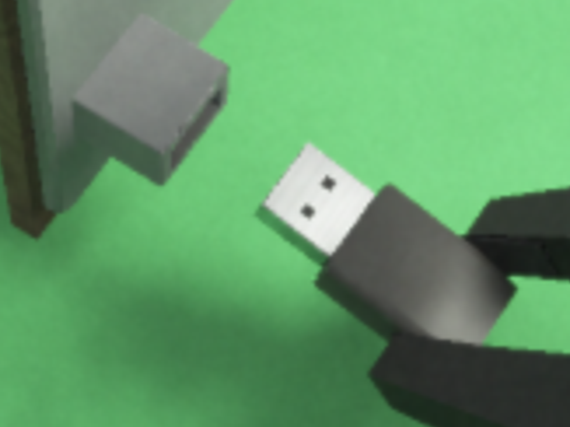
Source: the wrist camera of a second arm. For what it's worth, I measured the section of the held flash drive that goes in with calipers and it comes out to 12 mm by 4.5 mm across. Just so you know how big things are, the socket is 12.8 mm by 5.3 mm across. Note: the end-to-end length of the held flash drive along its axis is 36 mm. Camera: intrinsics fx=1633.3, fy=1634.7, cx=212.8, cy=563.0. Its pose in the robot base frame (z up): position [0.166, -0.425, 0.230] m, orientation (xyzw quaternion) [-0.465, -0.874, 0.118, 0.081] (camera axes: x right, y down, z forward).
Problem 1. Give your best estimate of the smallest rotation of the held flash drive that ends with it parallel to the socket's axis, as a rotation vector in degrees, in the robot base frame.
[13, 0, 0]
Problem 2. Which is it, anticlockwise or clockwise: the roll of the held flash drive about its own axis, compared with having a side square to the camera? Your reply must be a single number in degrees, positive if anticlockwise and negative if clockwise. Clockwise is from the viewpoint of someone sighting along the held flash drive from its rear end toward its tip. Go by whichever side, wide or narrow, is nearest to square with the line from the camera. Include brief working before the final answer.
Across its tip, its midline runs from (256, 209) to (303, 147)
Square to the camera, that would run from (254, 213) to (307, 142)
So it's rolled about 28° clockwise
=> -28
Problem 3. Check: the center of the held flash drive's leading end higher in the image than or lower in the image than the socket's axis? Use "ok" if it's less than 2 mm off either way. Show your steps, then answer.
Tip at (280, 178), socket at (196, 128)
Gap along the axis ≈ 13.9 mm
Pushed straight in, it lands at (196, 127)
Its miss has a component of 0.8 px toward the top of the picture
Scale that way ≈ 7.37 px/mm
Offset = 0.8 / 7.37 = 0.1 mm
=> ok
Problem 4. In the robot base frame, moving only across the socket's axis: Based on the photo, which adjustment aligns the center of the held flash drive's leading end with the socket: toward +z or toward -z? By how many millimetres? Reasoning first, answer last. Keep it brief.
Move toward the bottom of the picture ≈ 0.1 mm, along [0.89, 0.00, -0.46]
Move away from the viewer ≈ 0.2 mm, along [-0.46, 0.00, -0.89]
z: 0.1 × -0.46 + 0.2 × -0.89 = -0.2 mm
=> -z, 0.2 mm
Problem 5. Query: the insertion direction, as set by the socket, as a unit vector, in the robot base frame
[0.00, -1.00, 0.00]
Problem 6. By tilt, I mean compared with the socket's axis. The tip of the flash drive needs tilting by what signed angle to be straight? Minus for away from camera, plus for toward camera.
-12°
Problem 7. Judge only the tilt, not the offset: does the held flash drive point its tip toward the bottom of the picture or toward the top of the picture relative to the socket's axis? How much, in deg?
Up, 6°
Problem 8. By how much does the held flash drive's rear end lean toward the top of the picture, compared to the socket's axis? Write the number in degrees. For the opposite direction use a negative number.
-6
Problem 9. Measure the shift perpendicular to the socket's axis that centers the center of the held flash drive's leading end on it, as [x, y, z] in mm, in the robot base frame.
[0.0, 0.0, -0.2]
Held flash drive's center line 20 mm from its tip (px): (394, 266)
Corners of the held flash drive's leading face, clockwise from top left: (308, 140), (299, 153), (252, 216), (261, 203)
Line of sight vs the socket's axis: 74°
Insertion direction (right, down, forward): [-0.83, -0.54, 0.13]
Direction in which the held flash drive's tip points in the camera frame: [-0.80, -0.59, -0.10]
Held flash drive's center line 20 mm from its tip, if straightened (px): (403, 252)
